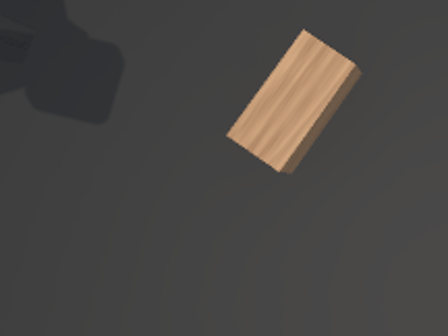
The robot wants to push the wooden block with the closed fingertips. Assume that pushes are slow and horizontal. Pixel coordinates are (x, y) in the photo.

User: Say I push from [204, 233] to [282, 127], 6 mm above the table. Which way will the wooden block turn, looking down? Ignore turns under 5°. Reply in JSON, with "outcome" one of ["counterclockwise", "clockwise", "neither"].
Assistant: {"outcome": "neither"}
